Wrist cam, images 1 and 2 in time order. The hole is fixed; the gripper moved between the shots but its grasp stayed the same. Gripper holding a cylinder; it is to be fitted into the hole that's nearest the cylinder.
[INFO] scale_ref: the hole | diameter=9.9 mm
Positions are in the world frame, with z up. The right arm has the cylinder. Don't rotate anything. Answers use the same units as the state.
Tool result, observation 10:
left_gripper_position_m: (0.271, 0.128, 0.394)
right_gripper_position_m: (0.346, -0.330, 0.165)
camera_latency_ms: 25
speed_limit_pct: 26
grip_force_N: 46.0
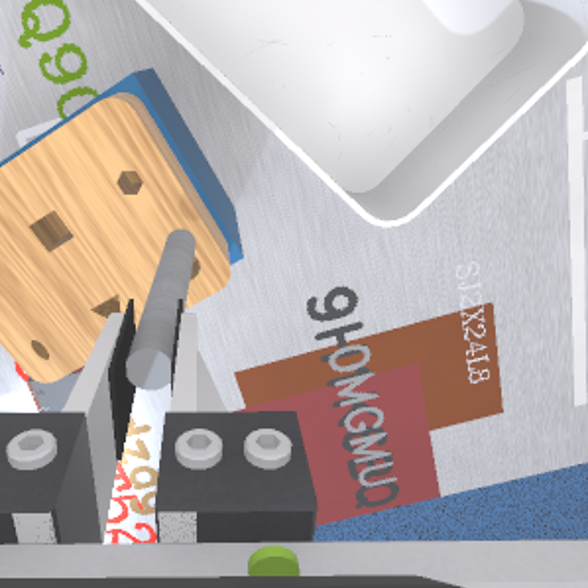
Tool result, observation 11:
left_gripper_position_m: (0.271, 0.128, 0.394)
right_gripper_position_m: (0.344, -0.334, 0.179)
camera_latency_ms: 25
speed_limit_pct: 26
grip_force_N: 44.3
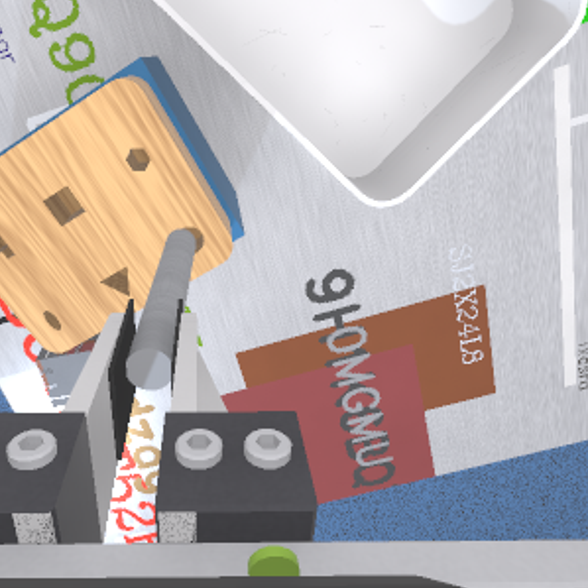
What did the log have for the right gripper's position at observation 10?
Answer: (0.346, -0.330, 0.165)
